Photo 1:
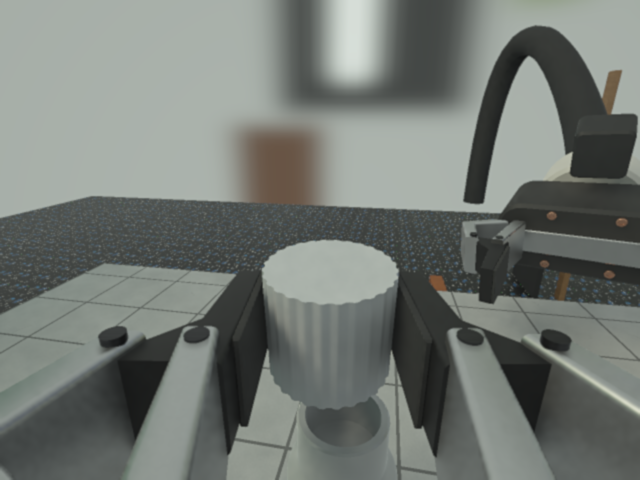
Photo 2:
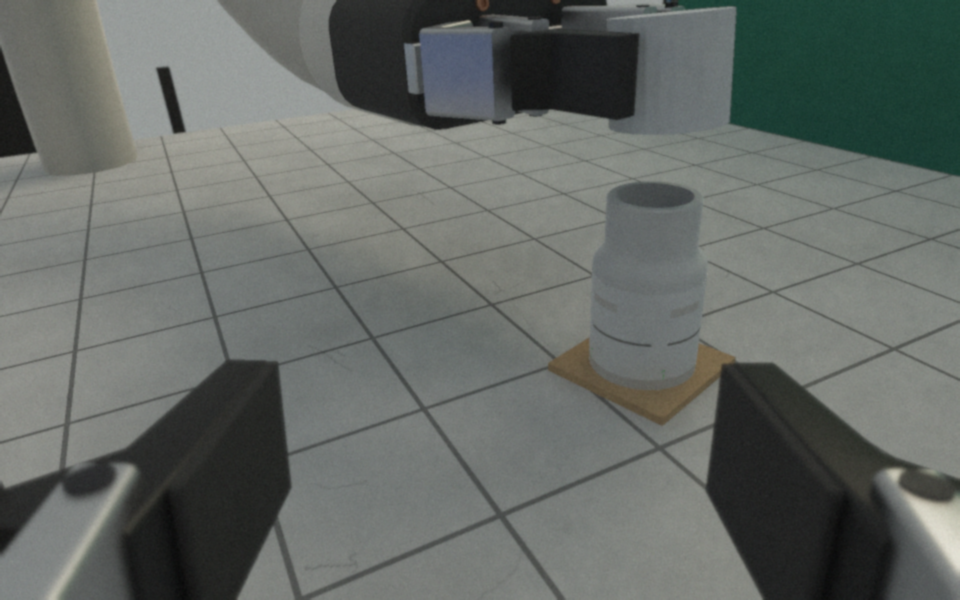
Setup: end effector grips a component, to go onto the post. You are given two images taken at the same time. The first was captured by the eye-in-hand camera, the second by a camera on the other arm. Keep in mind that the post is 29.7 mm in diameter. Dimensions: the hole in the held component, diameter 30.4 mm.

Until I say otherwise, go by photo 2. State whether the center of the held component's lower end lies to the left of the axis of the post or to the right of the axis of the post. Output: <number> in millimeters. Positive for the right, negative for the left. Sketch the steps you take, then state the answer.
Leading end at (667, 124), post at (654, 194)
Gap along the axis ≈ 21.2 mm
Pushed straight on, it lands at (661, 191)
Its miss has a component of 7.1 px to the right
Scale that way ≈ 3.26 px/mm
Offset = 7.1 / 3.26 = 2.2 mm
So: 2.2
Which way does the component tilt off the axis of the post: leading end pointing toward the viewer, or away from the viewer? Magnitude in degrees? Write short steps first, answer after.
If it were straight, the component would be seen about 77° from end-on
It's seen about 81° from end-on
Its upper end leans 81 - 77 = 4° away from the viewer, so its leading end points toward the viewer
So: toward, 4°
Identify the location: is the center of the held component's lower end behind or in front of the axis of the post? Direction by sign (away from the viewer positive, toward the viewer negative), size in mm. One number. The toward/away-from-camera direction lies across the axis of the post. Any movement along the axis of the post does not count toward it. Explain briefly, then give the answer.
Photo 2: leading end at (667, 124), post at (654, 194)
Photo 1: leading end at (329, 359), post at (343, 413)
Let g be the gap along the axis, d the offset away from photo 2's camera, and s the offset to the right in photo 2
s ≈ 2.2 mm
In photo 2 it looks 21.4 mm out along the axis: 0.95 g + 0.31 d = 21.4
In photo 1 it looks -4.5 mm across the axis (right is positive): -0.74 d - 0.67 s = -4.5
Solving: g = 21.2 mm, d = 4.1 mm
So: 4.1
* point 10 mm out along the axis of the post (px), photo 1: (343, 387)
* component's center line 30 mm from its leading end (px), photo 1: (329, 269)
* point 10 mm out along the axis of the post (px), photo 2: (656, 163)
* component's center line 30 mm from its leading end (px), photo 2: (669, 16)
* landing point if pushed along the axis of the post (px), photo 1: (328, 415)
